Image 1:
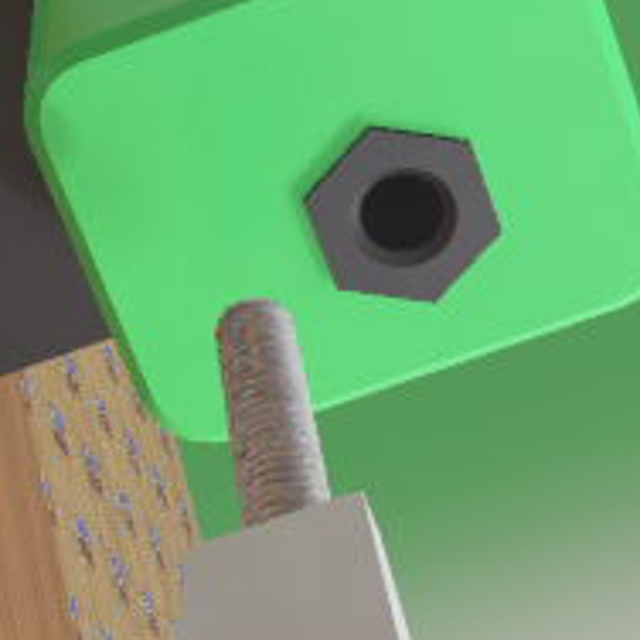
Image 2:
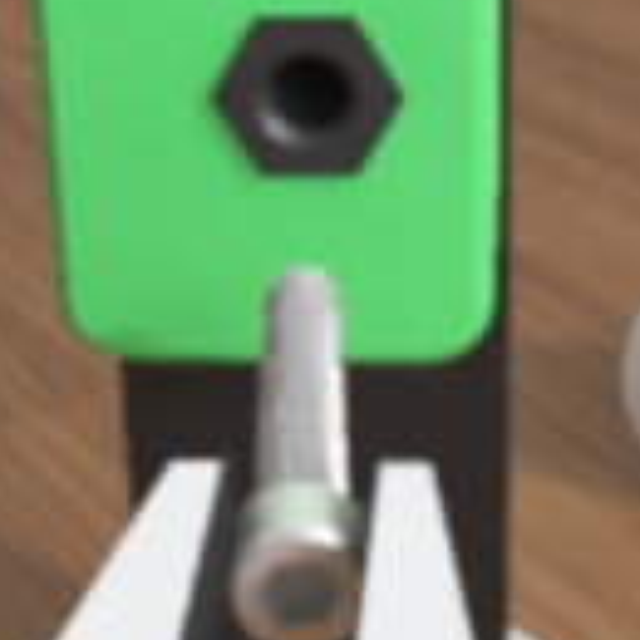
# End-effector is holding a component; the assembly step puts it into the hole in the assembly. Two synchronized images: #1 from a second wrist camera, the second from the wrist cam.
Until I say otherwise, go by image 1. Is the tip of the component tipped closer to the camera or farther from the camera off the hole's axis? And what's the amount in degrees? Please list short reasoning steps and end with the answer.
Tip at (253, 329)
20 mm back along its center line: (275, 449)
If it were straight, that would be at (267, 432)
The difference has a component of 18.4 px farther from the camera
At about 9.98 px/mm, that's 18.4 / 9.98 = 1.8 mm
Its rear end leans asin(1.8 / 20) = 5° that way, so its tip points closer to the camera
Final answer: closer, 5°
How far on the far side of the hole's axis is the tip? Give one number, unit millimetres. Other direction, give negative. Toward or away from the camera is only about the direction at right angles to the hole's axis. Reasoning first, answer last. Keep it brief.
Image 1: tip at (253, 329), hole at (403, 217)
Image 2: tip at (302, 300), hole at (307, 100)
Let g be the gap along the axis, d the offset away from image 1's camera, and s the offset to the right in image 1
s ≈ -16.8 mm
In image 1 it looks 6.2 mm out along the axis: 0.42 g + 0.9 d + 0.08 s = 6.2
In image 2 it looks 4.4 mm across the axis (right is positive): 0.99 d - 0.11 s = 4.4
Solving: g = 12.4 mm, d = 2.6 mm
Final answer: 2.6
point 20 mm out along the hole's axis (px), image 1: (429, 305)
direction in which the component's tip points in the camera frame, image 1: [-0.04, -0.42, 0.91]
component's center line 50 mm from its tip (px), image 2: (300, 582)
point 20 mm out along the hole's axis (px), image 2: (287, 180)
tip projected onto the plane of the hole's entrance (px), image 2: (313, 246)
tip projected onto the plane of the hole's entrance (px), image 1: (246, 274)
